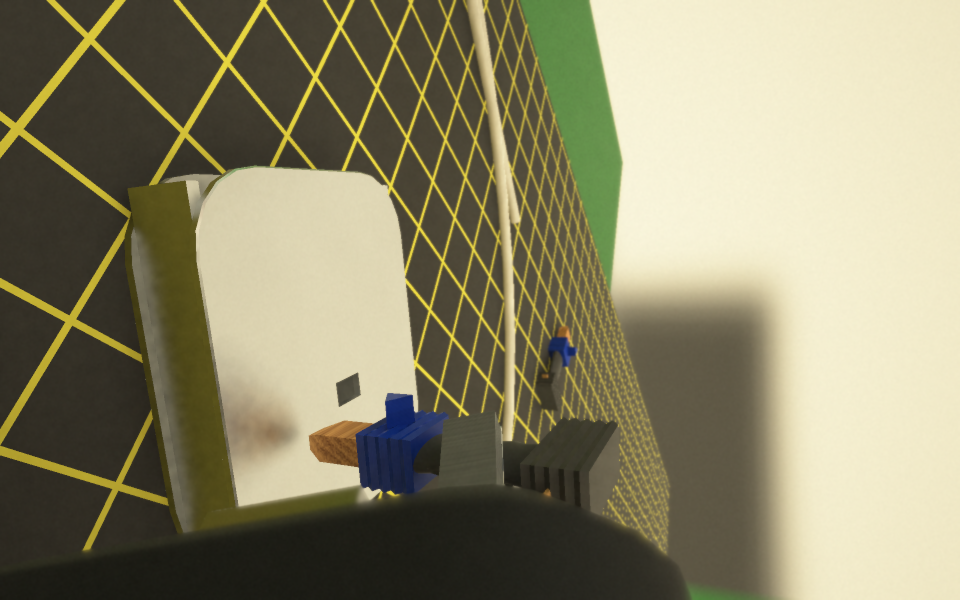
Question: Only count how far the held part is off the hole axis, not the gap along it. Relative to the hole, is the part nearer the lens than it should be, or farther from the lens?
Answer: Nearer
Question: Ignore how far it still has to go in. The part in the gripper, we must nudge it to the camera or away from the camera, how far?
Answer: Away from the camera, 17 mm.
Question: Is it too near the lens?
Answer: Yes
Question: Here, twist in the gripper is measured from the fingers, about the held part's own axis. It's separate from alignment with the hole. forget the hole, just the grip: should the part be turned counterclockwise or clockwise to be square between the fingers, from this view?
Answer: counterclockwise
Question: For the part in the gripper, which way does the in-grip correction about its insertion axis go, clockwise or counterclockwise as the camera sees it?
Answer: counterclockwise
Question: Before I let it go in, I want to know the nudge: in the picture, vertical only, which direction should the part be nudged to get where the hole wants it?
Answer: Up
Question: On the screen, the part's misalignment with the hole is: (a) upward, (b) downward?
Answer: (b) downward
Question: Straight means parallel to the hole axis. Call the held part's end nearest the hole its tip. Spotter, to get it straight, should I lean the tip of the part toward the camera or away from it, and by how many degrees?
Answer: Toward the camera, 2°
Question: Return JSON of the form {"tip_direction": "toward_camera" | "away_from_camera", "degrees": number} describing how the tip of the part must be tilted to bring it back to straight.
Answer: {"tip_direction": "toward_camera", "degrees": 2}
